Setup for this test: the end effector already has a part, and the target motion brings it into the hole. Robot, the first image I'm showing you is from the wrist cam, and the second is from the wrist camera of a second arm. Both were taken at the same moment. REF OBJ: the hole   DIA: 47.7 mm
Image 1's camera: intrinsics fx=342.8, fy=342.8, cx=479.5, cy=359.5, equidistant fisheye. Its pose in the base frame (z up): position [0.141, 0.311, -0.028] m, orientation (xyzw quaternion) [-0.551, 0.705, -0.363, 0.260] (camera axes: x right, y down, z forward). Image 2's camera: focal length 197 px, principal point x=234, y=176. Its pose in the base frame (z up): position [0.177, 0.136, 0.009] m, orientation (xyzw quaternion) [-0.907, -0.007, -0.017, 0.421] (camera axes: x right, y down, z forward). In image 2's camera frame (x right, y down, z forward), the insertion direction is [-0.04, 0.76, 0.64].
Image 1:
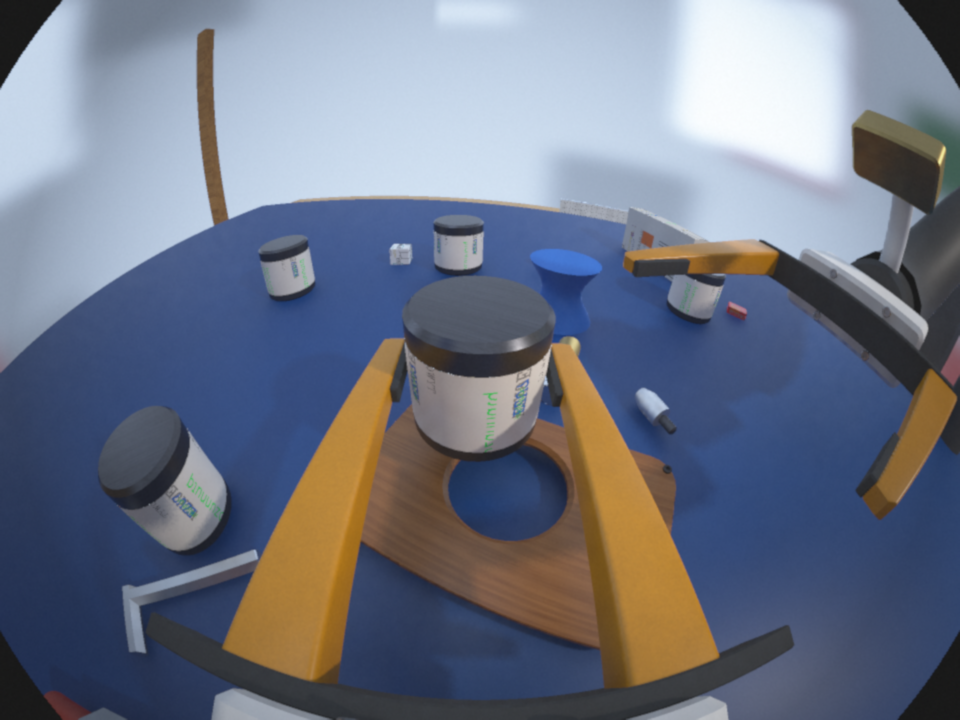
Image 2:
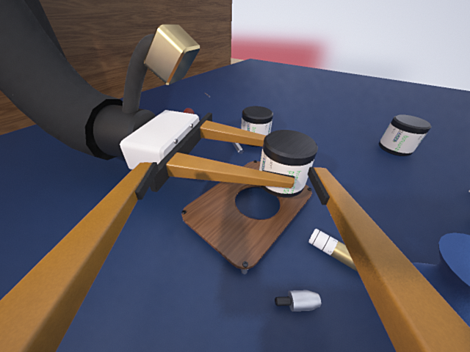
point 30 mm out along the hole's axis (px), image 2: x=261, y=178
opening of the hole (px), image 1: x=509, y=483
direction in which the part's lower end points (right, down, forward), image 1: [-0.03, 0.80, 0.60]
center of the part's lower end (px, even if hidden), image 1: x=475, y=416

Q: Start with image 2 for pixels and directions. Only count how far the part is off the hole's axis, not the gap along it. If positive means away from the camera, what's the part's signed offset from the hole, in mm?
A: +14 mm

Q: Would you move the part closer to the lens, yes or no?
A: Yes
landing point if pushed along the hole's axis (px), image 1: x=474, y=445
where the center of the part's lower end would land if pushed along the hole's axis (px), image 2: x=277, y=194
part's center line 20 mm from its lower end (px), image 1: x=476, y=376

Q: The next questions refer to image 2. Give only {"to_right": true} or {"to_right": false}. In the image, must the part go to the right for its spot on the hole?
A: {"to_right": false}

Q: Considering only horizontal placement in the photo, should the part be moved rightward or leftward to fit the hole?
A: It should be moved leftward.
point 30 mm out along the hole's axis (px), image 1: x=518, y=433
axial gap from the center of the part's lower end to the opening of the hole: 18 mm
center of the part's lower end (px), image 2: x=280, y=182
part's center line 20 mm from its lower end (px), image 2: x=284, y=167
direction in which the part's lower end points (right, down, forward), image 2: [-0.04, 0.76, 0.64]
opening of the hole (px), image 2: x=257, y=199

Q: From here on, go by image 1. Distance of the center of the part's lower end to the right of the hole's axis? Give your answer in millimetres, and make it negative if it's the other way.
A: -16

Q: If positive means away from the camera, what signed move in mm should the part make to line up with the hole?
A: -18 mm

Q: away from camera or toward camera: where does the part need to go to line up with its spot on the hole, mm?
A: toward camera, 18 mm
